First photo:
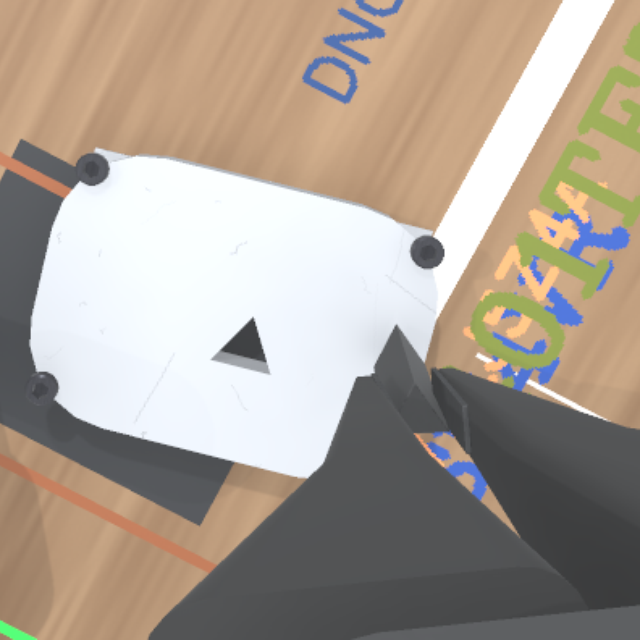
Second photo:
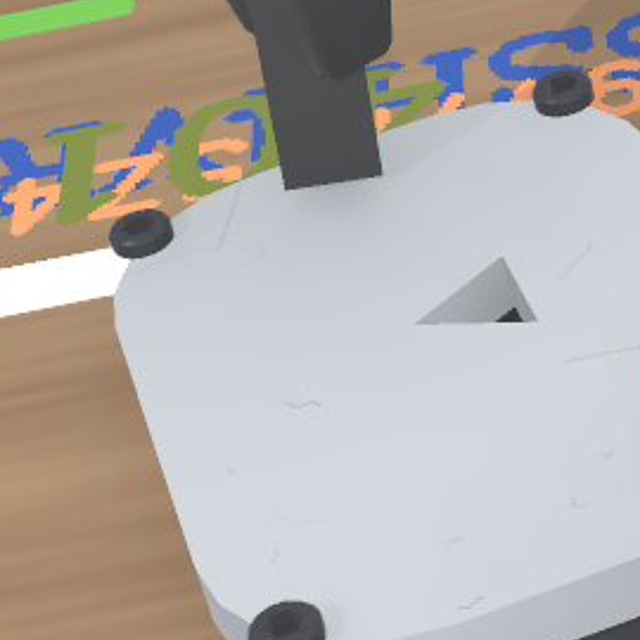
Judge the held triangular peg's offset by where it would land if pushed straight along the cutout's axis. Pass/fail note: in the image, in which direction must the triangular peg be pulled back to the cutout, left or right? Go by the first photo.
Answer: Left

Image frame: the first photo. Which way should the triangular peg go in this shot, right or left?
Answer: It should go left.

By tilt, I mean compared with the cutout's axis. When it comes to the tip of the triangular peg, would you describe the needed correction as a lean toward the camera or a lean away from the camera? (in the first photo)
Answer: Away

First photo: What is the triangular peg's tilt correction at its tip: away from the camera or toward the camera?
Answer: The tip needs 2° away from the camera.

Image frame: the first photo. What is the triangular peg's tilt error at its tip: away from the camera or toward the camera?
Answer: The tip is off by 2° toward the camera.

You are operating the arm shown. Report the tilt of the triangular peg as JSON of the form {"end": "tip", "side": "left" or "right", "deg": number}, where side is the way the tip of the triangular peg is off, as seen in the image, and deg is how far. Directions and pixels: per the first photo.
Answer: {"end": "tip", "side": "right", "deg": 5}

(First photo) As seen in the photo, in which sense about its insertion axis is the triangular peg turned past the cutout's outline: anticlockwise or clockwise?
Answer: anticlockwise

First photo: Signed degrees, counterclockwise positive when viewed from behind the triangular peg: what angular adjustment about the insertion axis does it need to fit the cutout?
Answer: -19
